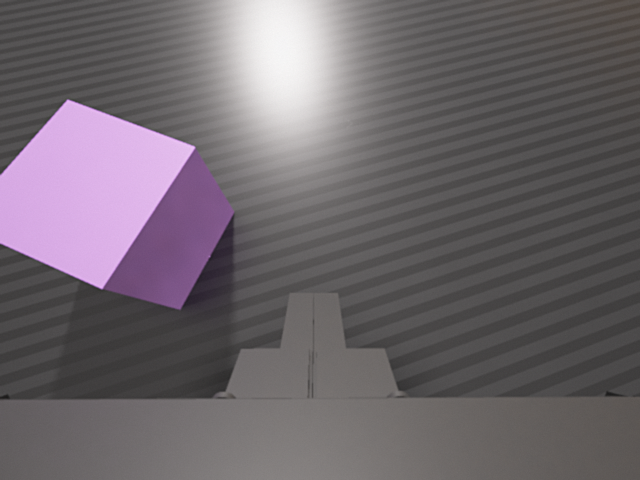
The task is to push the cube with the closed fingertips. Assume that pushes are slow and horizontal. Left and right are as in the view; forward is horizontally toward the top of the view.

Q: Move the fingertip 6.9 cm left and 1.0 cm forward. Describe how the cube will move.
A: It slides, and turns clockwise by about 30° (seen from above).
